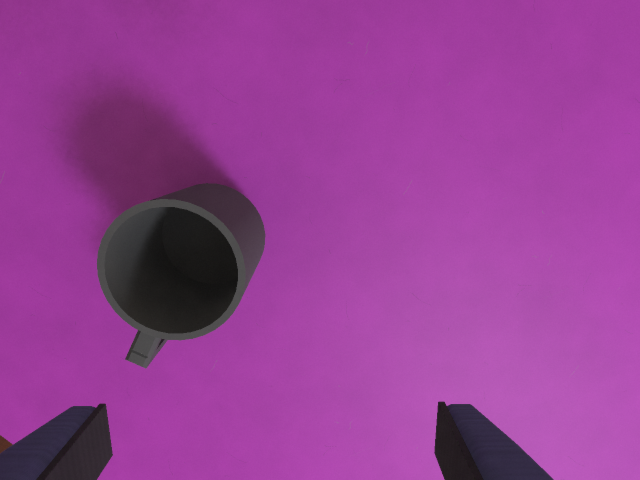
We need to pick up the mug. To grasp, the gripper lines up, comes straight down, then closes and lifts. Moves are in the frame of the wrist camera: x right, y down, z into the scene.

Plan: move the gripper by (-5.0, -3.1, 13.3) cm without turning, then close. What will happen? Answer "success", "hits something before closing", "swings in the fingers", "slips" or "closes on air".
hits something before closing

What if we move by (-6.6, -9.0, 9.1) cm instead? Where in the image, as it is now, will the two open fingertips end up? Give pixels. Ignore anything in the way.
(68, 139) and (235, 139)

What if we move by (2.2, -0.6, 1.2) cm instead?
(216, 383) and (504, 382)
